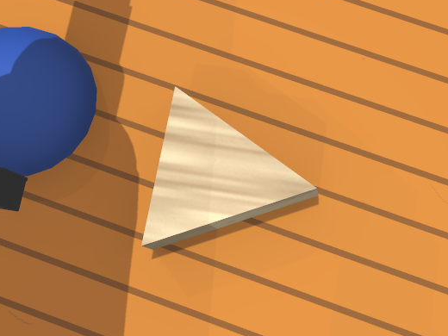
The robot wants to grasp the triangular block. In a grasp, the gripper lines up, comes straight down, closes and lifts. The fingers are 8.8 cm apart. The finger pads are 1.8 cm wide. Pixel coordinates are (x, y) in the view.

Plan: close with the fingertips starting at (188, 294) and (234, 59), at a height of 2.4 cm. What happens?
A finger catches its edge, and pushes it aside.
